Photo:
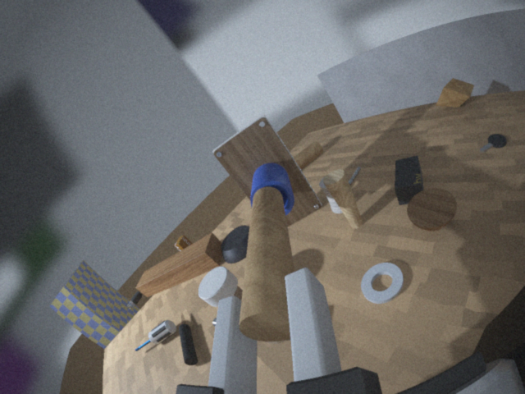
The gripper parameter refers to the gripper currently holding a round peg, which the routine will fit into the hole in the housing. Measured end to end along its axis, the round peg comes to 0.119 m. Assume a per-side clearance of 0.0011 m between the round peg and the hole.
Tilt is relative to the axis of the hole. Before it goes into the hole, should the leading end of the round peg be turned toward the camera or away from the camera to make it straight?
toward
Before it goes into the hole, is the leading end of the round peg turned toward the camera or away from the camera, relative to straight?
away
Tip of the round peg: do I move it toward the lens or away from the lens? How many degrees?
Toward the lens, 2°
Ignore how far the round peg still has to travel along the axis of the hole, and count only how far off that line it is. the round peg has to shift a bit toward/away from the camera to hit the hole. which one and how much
away, 2 mm
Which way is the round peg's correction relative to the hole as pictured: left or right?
Right
